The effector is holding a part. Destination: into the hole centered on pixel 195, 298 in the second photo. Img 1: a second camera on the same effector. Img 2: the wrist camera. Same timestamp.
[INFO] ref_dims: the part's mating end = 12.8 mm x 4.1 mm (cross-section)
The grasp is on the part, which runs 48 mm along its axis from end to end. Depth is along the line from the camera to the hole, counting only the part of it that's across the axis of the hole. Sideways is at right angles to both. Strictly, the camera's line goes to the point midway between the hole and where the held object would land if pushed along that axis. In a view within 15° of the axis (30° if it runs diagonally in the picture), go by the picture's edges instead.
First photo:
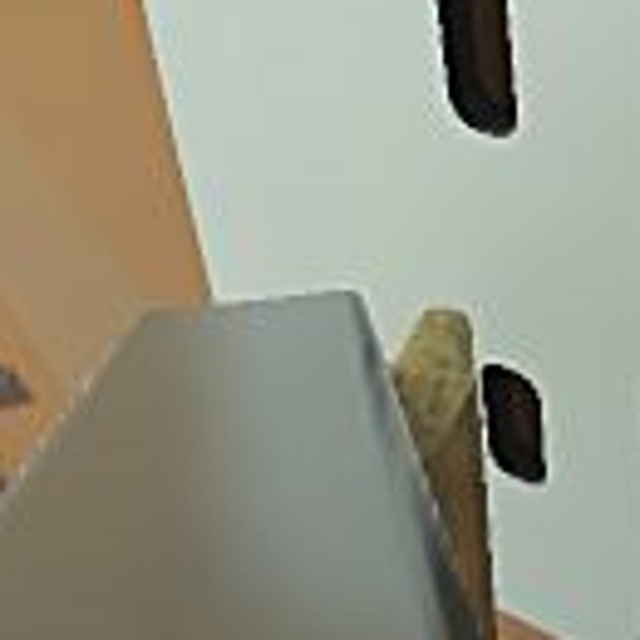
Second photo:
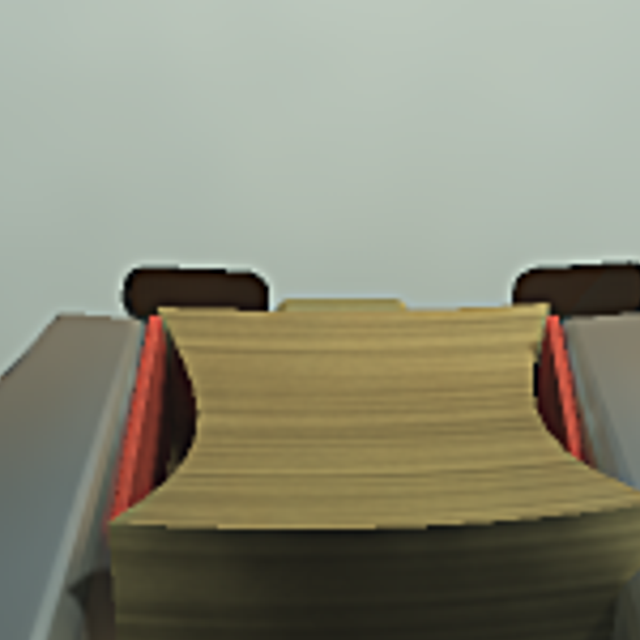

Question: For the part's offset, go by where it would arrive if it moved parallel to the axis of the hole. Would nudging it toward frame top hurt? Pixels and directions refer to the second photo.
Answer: No
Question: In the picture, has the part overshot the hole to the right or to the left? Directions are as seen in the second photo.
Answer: It has overshot to the right.
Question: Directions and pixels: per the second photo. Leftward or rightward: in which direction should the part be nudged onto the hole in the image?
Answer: Leftward
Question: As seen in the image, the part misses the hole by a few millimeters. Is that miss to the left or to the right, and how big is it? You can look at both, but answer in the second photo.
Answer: To the right, 14.8 mm
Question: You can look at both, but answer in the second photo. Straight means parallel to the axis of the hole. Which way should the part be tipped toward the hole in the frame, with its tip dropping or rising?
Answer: dropping
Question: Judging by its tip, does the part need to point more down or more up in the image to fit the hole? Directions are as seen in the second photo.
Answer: down
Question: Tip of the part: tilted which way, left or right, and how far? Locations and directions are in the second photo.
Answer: 3° to the left
